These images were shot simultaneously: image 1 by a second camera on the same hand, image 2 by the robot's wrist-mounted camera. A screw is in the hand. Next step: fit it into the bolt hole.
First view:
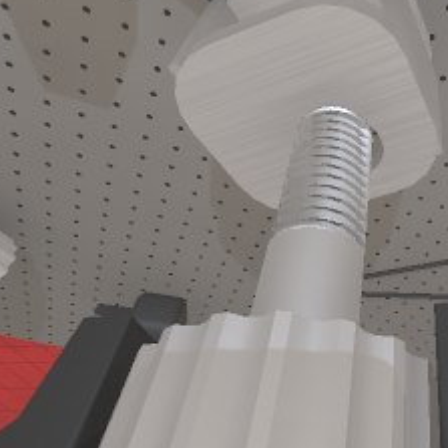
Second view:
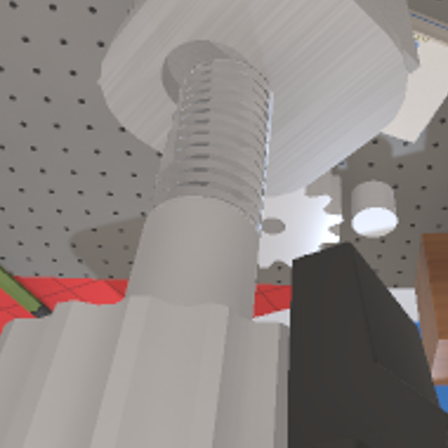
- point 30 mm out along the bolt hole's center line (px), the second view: (188, 180)
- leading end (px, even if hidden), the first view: (336, 136)
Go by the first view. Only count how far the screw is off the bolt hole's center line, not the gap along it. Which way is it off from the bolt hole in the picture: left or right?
Left
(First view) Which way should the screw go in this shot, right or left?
It should go right.
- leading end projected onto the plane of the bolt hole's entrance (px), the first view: (336, 135)
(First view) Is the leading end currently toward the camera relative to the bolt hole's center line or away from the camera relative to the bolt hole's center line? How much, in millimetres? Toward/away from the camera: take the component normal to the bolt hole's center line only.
toward, 4 mm
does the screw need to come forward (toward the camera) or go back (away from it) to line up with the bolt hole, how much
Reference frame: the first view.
back, 4 mm
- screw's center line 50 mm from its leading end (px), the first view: (309, 296)
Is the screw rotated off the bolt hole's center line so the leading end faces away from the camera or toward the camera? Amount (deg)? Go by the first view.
0°
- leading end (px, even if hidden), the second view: (228, 94)
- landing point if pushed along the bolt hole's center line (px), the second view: (228, 93)
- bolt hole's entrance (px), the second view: (209, 82)
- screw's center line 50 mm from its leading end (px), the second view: (194, 282)
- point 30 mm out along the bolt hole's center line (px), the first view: (333, 232)
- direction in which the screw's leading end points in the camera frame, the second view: [-0.01, -0.74, 0.67]
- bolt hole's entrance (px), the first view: (345, 148)
